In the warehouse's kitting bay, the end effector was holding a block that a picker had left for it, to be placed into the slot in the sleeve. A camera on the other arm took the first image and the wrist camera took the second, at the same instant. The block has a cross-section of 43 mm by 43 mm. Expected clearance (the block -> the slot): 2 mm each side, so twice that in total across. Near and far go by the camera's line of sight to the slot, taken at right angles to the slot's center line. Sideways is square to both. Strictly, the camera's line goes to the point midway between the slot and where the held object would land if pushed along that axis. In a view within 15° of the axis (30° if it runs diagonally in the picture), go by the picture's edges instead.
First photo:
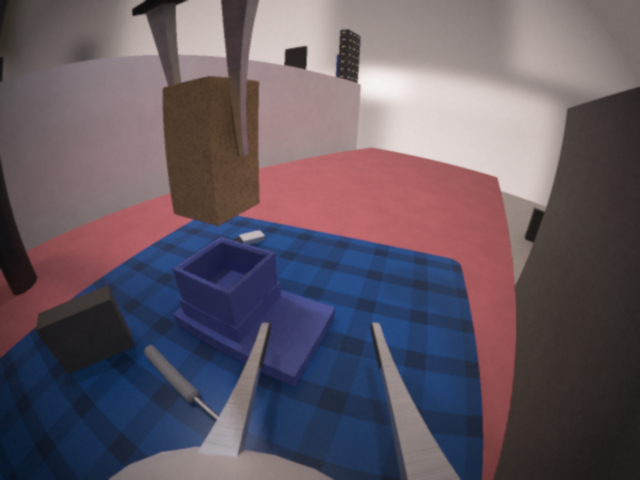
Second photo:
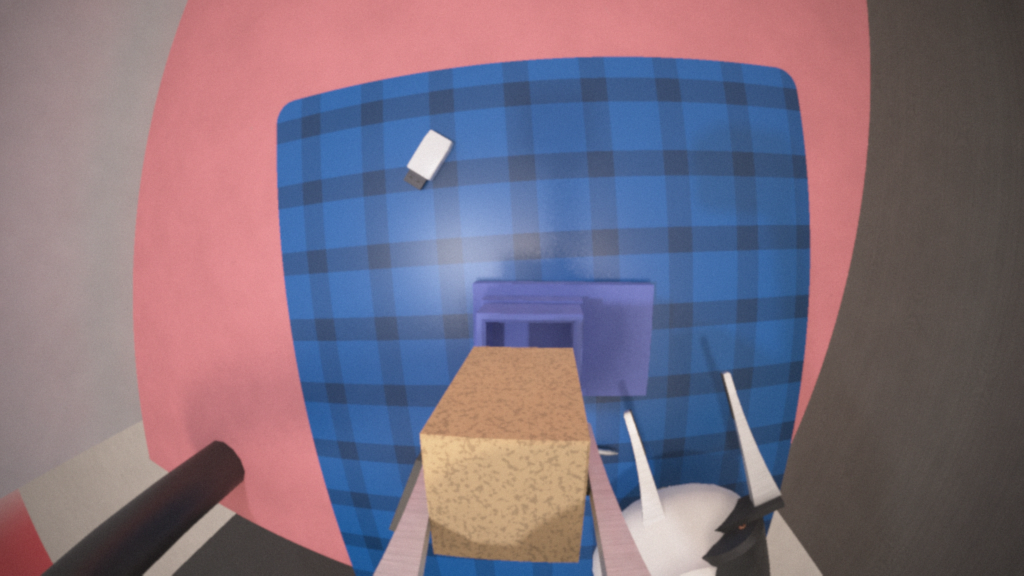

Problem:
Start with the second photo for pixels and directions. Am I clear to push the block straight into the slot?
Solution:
Yes. It's lined up and straight, so push it straight in.

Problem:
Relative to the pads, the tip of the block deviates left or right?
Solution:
right

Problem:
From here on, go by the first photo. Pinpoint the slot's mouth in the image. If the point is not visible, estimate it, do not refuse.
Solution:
(223, 260)

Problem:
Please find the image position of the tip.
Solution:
(216, 209)

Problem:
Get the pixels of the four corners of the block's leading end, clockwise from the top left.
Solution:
(175, 214), (216, 196), (258, 204), (218, 226)

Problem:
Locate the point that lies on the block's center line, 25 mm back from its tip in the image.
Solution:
(213, 173)

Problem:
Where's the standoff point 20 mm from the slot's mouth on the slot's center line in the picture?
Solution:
(220, 236)

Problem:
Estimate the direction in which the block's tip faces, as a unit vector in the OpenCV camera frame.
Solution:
[-0.05, 0.88, 0.47]

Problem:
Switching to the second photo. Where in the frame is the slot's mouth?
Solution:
(529, 365)

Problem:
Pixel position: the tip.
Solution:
(522, 392)

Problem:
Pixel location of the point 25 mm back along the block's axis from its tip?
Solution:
(519, 416)

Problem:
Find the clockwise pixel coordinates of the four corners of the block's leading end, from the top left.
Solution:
(476, 347), (570, 349), (567, 433), (478, 431)

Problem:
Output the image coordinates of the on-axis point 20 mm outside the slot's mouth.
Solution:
(527, 378)

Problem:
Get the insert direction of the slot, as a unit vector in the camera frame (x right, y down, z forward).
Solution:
[0.09, -0.14, 0.99]

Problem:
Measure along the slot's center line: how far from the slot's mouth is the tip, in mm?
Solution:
40.5 mm

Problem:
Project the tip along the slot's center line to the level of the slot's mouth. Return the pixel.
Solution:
(527, 364)

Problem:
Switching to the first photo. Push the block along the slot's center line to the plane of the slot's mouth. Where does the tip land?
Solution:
(223, 259)
